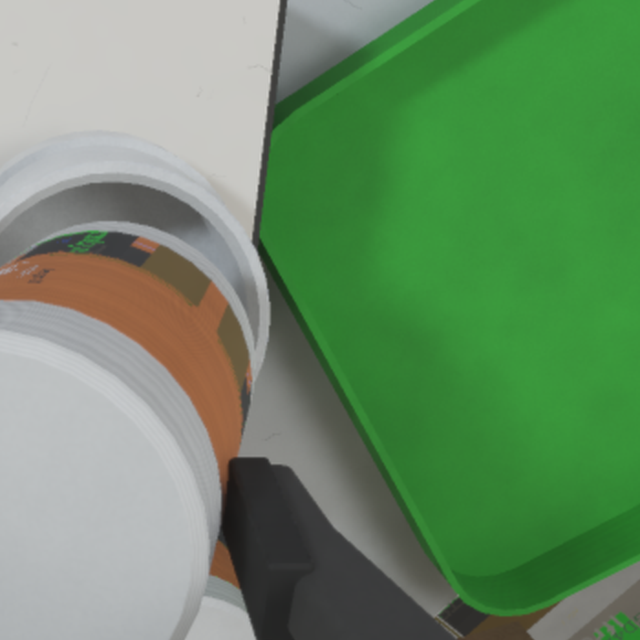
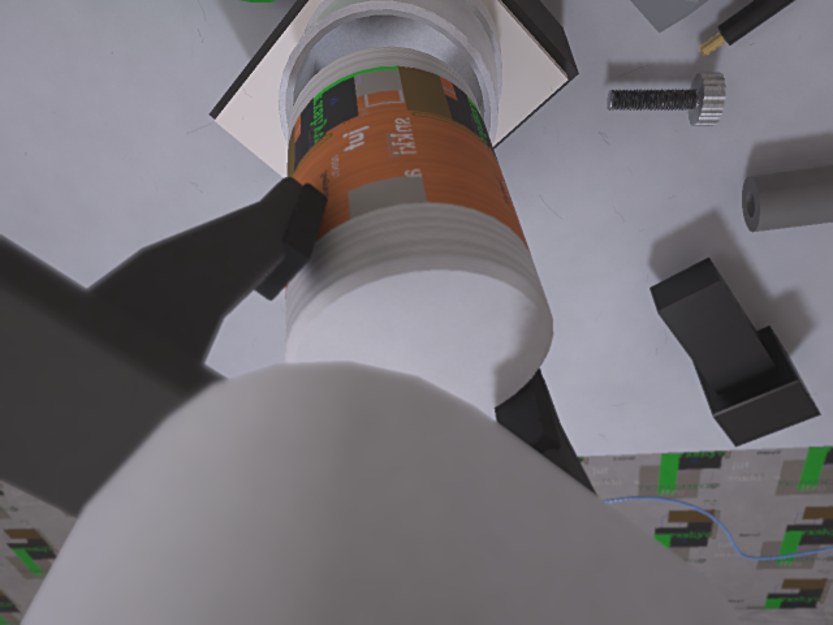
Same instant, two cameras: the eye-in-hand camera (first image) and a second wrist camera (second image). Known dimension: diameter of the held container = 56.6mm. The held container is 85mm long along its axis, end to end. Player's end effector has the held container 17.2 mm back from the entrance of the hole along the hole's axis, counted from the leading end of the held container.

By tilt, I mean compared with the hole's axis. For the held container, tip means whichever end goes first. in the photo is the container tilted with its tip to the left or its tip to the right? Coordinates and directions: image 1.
right
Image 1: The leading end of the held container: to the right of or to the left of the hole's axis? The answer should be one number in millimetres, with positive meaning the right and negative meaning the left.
-0.8
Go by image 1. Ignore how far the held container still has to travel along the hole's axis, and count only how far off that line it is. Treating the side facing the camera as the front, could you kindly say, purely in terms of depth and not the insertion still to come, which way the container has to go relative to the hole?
Toward the front
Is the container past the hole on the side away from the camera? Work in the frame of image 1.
Yes
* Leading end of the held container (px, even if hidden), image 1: [113, 363]
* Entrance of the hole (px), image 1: [107, 330]
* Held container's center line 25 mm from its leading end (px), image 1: [86, 402]
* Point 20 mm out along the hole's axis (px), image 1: [115, 356]
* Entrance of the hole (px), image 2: [387, 119]
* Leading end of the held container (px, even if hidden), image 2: [385, 136]
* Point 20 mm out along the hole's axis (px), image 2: [379, 145]
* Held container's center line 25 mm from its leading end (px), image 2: [394, 188]
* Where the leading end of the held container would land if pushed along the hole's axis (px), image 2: [392, 114]
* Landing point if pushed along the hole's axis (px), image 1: [106, 341]
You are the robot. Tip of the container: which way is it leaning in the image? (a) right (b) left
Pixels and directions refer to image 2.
b
